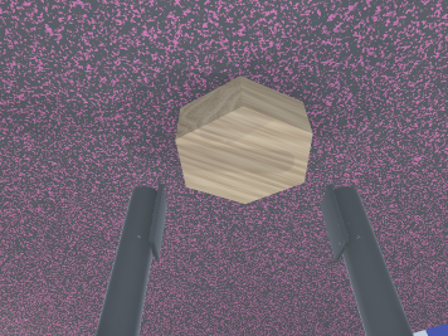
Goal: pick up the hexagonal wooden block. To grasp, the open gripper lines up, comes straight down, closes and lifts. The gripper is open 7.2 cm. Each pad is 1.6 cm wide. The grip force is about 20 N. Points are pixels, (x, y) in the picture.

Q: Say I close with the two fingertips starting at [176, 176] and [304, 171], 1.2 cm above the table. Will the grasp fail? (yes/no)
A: no
